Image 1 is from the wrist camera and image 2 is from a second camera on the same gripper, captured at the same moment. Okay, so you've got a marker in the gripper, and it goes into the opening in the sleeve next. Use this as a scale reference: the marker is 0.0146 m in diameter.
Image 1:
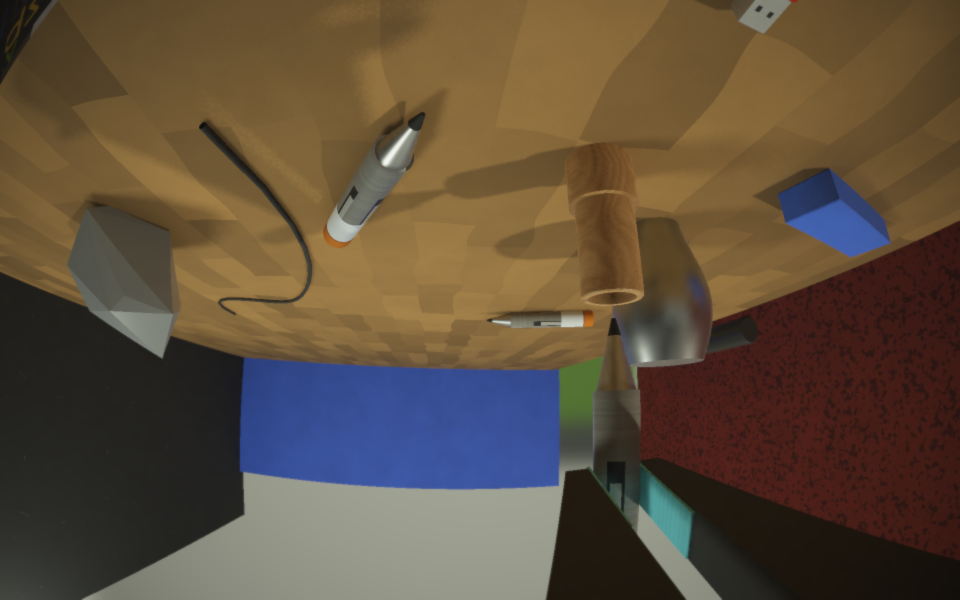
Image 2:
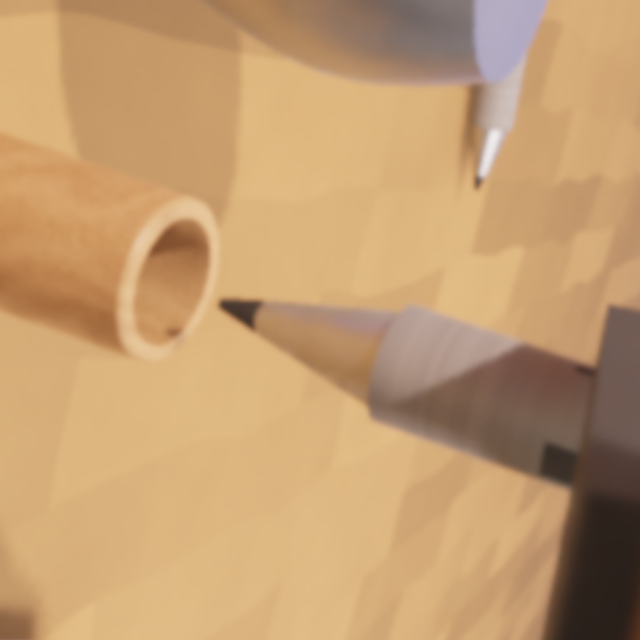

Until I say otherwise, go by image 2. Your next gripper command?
It's lined up and straight, so push it straight in.
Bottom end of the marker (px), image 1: (613, 318)
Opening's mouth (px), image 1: (612, 298)
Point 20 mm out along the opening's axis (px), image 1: (616, 361)
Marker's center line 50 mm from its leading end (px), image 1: (616, 479)
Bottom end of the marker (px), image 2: (220, 303)
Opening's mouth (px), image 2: (173, 282)
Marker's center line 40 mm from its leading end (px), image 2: (535, 412)
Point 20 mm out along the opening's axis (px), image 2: (326, 336)
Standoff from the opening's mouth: 6.5 mm
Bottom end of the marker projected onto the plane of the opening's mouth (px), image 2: (171, 285)
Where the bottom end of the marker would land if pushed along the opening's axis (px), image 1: (612, 298)
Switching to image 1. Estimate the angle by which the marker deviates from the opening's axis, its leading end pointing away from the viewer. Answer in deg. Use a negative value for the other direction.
-0.3
